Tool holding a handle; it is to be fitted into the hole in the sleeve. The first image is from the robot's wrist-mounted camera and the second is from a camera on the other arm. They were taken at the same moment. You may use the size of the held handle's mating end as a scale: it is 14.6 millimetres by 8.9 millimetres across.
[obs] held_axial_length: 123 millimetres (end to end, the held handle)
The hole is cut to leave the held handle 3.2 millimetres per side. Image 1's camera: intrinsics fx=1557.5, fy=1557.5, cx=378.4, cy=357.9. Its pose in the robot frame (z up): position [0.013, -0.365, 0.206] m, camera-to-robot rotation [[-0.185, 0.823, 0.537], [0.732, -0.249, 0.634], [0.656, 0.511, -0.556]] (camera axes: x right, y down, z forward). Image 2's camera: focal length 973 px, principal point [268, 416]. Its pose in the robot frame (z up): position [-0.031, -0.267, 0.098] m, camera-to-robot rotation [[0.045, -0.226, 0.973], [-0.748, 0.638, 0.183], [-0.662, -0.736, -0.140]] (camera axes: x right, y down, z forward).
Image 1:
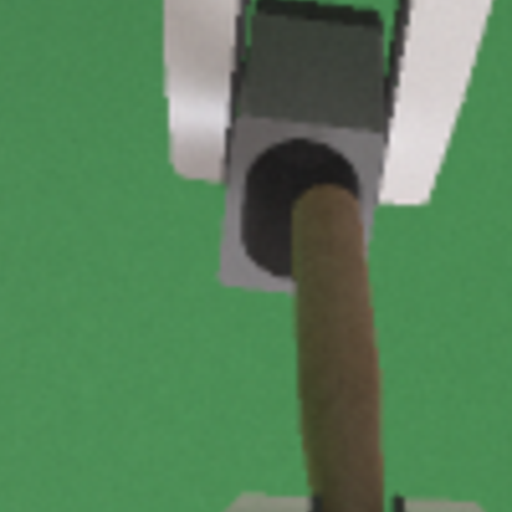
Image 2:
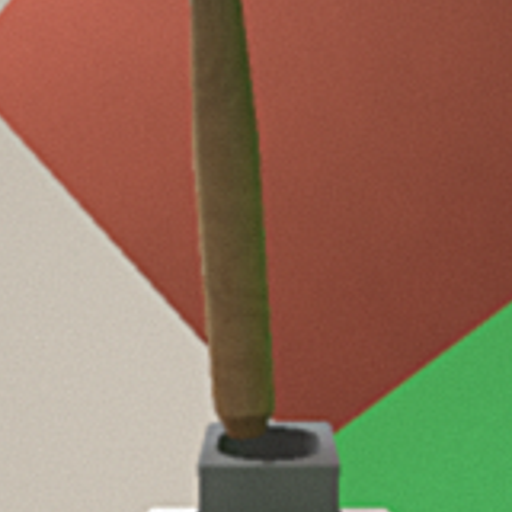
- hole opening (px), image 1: [299, 211]
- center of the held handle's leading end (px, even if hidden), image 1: [325, 221]
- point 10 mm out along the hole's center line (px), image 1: [296, 248]
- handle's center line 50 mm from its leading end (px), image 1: [343, 449]
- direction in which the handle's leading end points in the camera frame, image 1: [-0.07, -0.55, 0.83]
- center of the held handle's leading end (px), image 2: [245, 431]
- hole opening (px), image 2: [268, 442]
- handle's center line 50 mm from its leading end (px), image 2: [220, 76]
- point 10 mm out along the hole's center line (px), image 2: [268, 376]
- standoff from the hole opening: 1.6 mm
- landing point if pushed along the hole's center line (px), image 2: [245, 442]
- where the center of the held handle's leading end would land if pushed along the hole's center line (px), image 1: [325, 215]
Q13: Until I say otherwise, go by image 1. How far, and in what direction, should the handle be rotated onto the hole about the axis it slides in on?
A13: 6 degrees clockwise
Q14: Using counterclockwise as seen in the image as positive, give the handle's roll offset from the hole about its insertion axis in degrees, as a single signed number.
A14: 6
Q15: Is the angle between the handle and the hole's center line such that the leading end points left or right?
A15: left
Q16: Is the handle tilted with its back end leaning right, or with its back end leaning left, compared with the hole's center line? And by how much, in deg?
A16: right, 4 deg
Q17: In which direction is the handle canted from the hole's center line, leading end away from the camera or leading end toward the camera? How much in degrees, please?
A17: 0 deg
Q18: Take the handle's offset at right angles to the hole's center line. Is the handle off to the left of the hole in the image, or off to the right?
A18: It's off to the right.
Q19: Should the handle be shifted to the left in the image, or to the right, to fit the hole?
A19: It should be shifted to the left.
